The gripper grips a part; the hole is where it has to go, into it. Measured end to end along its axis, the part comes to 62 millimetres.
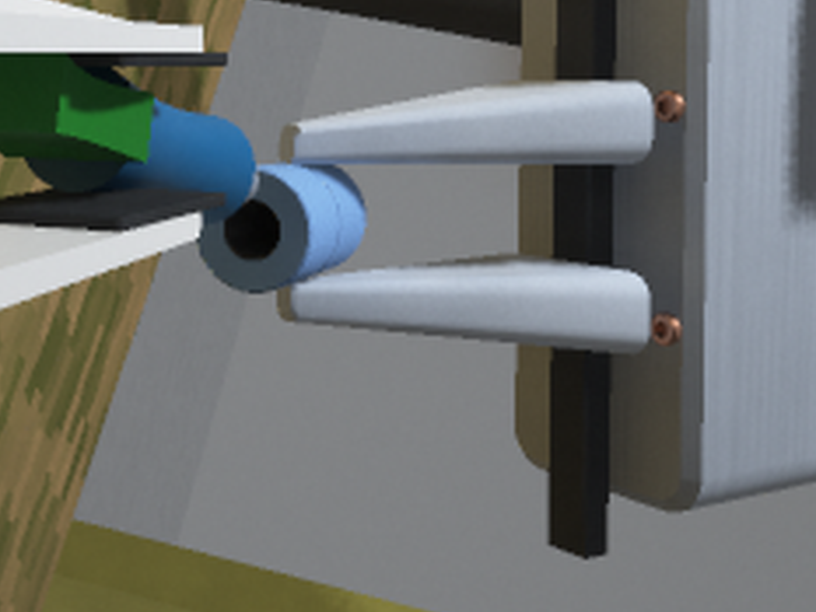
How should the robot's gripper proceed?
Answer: Tilt the part's rear end 10° toward the bottom of the picture and 3° away from the viewer, pivoting on its tip. Move the part 7 mm toward the bottom of the picture and 2 mm away from the viewer. Then guide it straight in.
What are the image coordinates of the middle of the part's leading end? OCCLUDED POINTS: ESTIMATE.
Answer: [235, 181]
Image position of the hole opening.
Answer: [251, 230]
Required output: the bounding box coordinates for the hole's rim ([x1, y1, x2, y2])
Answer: [225, 202, 278, 258]
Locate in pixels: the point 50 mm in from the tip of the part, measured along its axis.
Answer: [45, 113]
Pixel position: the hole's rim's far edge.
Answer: [226, 235]
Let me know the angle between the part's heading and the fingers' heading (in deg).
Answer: 12°
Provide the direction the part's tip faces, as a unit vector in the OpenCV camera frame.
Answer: [0.36, 0.21, 0.91]
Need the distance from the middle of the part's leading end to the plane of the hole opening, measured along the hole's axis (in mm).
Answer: 7 mm
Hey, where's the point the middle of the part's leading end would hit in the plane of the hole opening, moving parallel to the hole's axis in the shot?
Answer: [255, 177]
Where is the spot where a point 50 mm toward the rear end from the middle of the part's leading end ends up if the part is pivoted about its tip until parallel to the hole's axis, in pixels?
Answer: [38, 212]
